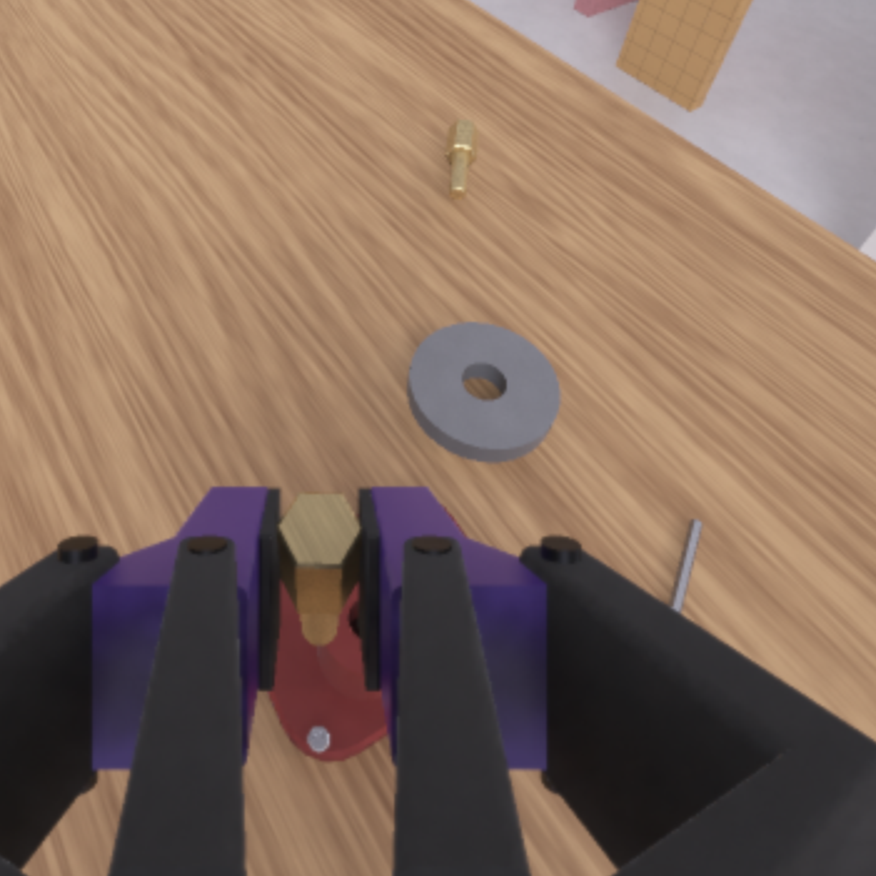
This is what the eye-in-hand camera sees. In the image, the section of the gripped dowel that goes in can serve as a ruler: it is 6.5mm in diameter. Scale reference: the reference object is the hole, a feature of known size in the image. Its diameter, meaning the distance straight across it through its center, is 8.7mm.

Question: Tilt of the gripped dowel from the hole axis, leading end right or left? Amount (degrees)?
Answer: right, 1.6°
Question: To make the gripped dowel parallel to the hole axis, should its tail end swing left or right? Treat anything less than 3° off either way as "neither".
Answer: neither
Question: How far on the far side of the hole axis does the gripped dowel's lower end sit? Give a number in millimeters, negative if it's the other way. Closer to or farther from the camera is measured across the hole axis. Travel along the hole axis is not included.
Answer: -9.2
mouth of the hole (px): (369, 617)
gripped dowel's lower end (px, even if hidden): (319, 627)
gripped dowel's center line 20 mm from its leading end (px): (319, 585)
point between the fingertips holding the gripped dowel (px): (319, 551)
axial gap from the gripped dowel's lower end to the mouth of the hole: 18.4 mm
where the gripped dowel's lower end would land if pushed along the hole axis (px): (317, 656)
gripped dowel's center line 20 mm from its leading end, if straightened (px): (322, 587)
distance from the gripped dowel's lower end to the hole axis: 13.0 mm
